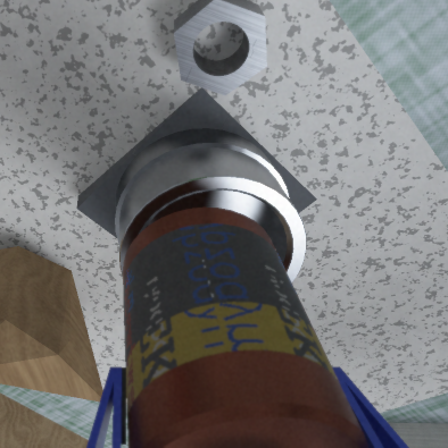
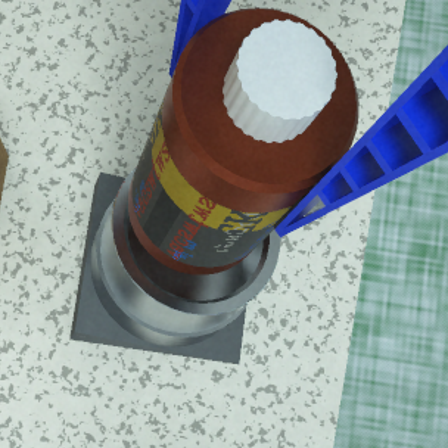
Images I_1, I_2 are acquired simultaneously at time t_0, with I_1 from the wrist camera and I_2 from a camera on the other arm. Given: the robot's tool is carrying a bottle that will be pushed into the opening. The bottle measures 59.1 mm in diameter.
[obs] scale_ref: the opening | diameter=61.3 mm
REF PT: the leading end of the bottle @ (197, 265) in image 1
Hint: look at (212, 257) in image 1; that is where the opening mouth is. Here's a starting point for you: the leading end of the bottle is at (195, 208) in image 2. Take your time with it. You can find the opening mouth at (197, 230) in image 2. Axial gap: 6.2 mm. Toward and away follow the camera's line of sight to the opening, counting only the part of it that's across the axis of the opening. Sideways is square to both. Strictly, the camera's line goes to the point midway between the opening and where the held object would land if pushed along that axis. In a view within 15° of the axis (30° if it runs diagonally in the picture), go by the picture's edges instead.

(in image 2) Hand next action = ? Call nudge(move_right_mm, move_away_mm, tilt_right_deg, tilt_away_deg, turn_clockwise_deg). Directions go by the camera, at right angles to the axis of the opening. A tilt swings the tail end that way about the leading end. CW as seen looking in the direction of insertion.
nudge(6.1, -3.8, 0, 4, 0)
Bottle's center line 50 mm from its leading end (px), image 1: (225, 382)
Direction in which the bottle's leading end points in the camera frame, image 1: [-0.03, -0.52, 0.85]
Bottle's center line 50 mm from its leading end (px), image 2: (238, 143)
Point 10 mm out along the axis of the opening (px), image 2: (206, 219)
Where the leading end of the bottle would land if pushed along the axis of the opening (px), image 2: (191, 215)
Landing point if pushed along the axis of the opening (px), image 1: (195, 255)

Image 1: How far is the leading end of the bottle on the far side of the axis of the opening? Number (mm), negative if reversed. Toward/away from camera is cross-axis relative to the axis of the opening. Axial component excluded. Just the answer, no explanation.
-3.2

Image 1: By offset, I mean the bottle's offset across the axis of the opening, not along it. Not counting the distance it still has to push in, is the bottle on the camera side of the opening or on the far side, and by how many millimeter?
On the camera side, 3.2 mm.

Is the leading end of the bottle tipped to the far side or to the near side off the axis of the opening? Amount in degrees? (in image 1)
Near side, 4°

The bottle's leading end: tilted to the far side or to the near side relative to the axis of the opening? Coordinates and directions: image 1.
Near side
